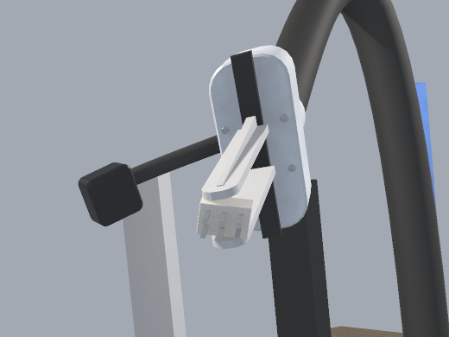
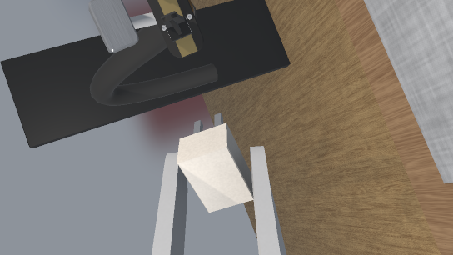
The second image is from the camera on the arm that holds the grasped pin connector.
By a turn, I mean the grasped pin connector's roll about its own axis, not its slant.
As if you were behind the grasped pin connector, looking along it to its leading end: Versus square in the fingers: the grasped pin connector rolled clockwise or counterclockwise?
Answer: Counterclockwise
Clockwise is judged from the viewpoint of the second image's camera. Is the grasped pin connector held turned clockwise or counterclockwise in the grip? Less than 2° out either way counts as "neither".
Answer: Counterclockwise
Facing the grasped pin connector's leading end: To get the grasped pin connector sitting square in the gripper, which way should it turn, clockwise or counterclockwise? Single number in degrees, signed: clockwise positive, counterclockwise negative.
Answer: -17
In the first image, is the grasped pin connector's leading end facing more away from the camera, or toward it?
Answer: Toward
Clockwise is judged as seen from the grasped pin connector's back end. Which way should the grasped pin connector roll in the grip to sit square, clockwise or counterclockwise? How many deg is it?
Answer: Clockwise, 17°
